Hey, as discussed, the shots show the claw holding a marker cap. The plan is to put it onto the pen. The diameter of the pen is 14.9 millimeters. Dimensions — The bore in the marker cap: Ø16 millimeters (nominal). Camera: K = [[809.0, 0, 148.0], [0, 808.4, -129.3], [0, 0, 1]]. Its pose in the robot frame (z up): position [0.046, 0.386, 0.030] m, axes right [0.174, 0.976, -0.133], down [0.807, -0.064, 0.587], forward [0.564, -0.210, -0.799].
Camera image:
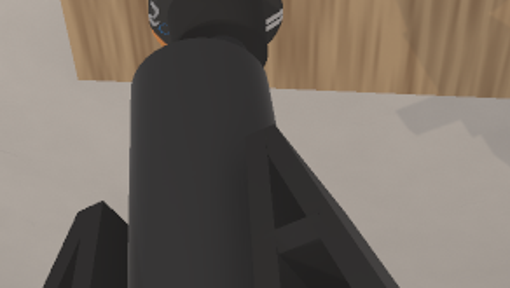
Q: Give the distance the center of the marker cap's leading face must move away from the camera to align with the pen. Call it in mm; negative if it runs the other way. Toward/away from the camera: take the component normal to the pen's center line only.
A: -0.4
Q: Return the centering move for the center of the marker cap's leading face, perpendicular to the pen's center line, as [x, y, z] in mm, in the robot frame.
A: [-0.2, 3.4, -0.6]
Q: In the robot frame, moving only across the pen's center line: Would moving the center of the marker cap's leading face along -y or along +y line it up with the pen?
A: +y
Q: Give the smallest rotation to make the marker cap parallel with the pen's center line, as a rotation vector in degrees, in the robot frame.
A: [0, 0, 0]
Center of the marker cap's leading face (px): (199, 89)
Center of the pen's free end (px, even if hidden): (224, 83)
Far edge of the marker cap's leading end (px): (204, 137)
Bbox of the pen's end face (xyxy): [208, 71, 240, 95]
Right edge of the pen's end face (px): (240, 82)
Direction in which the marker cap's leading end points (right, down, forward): [-0.01, -0.49, 0.87]
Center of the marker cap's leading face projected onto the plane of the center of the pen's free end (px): (199, 88)
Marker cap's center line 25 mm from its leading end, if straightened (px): (213, 255)
